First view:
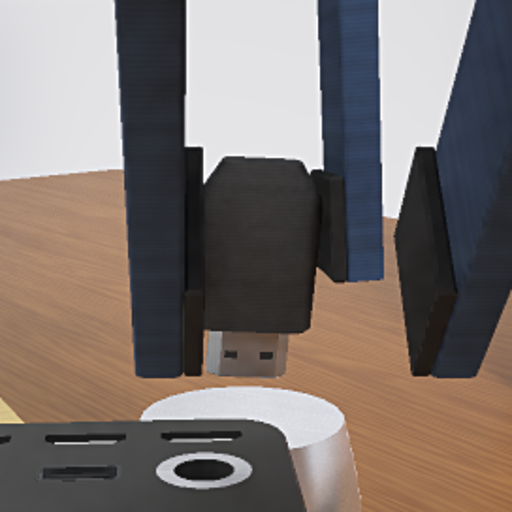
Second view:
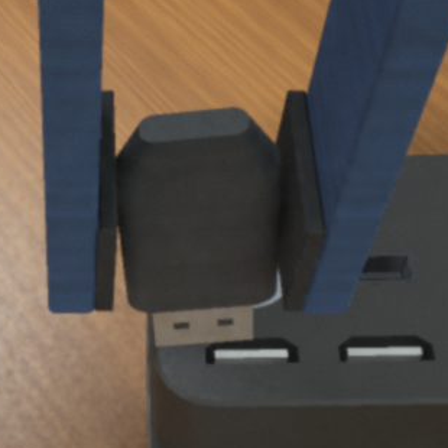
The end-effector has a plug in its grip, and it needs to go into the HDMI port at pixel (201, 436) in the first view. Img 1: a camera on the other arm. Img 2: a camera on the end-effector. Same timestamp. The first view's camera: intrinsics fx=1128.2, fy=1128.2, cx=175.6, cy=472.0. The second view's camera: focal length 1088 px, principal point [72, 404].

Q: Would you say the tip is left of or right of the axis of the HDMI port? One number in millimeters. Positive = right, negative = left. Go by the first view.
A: 7.9
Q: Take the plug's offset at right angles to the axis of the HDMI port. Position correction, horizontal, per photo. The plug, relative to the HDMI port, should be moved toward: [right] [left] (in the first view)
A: Left
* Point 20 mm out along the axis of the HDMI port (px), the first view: [199, 326]
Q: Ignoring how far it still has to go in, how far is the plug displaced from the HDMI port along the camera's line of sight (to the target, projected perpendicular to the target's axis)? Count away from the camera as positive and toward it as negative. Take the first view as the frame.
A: +4.5 mm
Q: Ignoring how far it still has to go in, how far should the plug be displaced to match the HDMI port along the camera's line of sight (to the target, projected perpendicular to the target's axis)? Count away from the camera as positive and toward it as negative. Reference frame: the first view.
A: -4.5 mm
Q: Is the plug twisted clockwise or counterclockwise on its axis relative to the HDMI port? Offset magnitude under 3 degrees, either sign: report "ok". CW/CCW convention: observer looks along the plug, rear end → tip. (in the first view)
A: ok
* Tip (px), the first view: [245, 373]
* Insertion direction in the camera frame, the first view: [0.02, 0.93, 0.37]
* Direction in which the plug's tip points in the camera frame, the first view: [-0.05, 0.89, 0.45]
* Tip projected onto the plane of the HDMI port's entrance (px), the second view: [200, 373]
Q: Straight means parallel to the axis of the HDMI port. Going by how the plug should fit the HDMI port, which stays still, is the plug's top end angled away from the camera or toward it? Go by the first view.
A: The top end is angled 5 degrees toward the camera.
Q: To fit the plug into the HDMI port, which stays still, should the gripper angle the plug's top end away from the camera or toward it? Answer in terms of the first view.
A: Angle the top end 5 degrees away from the camera.
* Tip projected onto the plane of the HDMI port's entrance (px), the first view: [245, 427]
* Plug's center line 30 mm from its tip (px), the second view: [195, 171]
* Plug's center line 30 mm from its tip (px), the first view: [259, 204]
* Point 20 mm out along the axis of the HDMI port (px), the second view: [263, 265]
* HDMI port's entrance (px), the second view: [251, 350]
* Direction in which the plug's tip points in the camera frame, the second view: [0.12, 0.62, 0.77]
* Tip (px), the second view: [203, 332]
